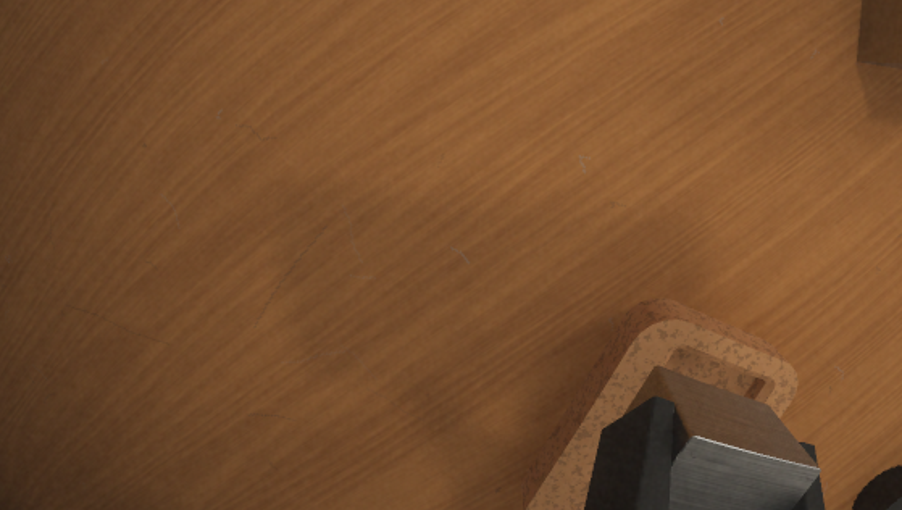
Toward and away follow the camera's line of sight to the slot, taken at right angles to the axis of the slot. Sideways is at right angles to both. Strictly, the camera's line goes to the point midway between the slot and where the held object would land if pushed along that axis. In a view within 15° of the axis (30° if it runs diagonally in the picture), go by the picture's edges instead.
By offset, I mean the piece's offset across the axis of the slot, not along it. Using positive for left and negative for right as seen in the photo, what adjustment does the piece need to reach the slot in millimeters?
-5.4 mm
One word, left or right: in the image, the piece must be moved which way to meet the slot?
right
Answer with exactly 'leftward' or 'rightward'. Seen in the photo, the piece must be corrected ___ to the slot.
rightward
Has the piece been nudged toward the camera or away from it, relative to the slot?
Toward it
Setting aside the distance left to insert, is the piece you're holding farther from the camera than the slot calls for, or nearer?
Nearer
